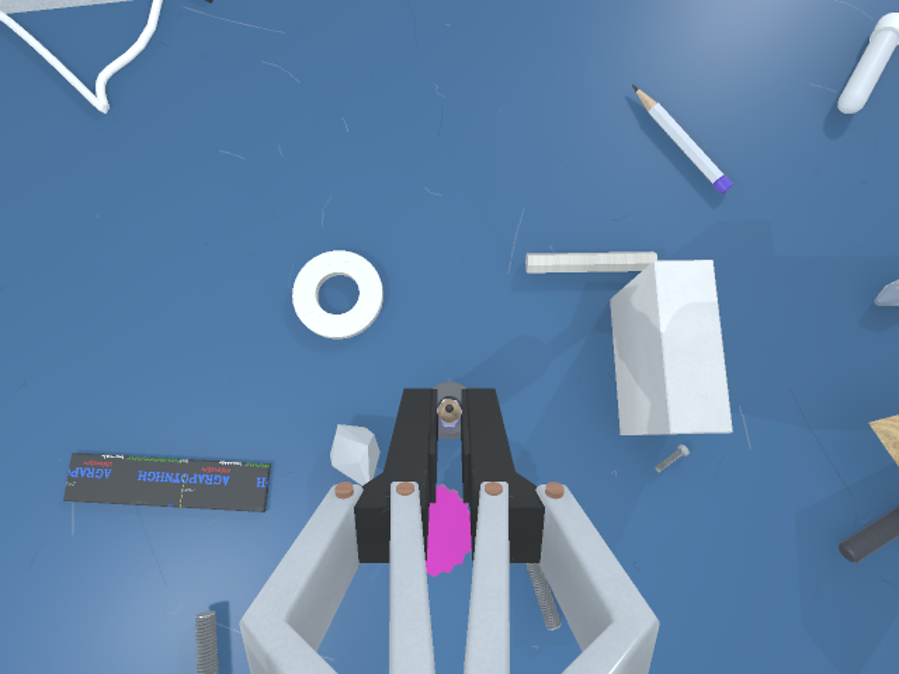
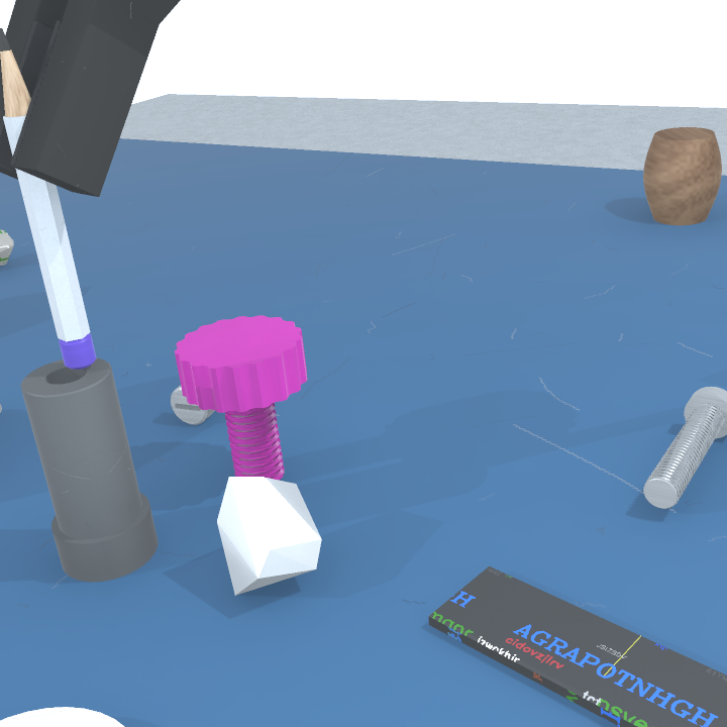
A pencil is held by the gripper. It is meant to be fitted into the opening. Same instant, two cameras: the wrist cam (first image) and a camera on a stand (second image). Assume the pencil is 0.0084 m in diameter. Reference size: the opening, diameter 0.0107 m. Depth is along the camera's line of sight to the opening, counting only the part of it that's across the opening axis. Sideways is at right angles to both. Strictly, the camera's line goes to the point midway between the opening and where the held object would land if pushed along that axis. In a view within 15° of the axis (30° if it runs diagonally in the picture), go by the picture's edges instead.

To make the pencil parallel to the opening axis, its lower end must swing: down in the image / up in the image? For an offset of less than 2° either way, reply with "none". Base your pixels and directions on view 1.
none
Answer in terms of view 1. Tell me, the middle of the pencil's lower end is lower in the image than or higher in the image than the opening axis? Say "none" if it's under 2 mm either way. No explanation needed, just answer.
lower
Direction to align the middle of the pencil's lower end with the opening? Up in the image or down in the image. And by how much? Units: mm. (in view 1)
up, 5 mm
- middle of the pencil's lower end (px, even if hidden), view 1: x=449, y=419
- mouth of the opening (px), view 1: x=449, y=407
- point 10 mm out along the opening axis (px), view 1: x=449, y=406
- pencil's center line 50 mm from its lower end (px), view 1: x=449, y=413
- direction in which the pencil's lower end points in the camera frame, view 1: [0.00, 0.19, 0.98]
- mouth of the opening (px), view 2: x=66, y=375
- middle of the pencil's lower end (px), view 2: x=81, y=364
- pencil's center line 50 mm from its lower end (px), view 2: x=37, y=181
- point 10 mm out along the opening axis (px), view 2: x=57, y=340
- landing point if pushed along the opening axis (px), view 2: x=82, y=368
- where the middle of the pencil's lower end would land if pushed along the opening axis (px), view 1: x=449, y=419
